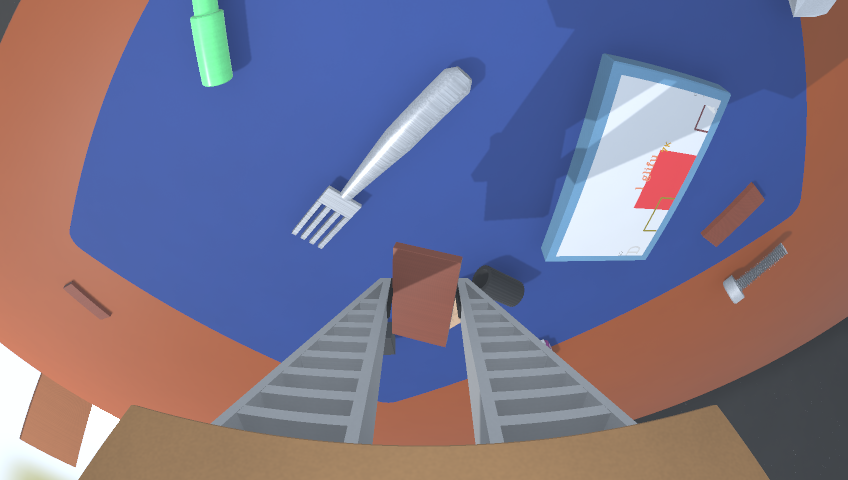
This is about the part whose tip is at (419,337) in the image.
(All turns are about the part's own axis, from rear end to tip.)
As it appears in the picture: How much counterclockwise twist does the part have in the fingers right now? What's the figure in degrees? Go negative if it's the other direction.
-15
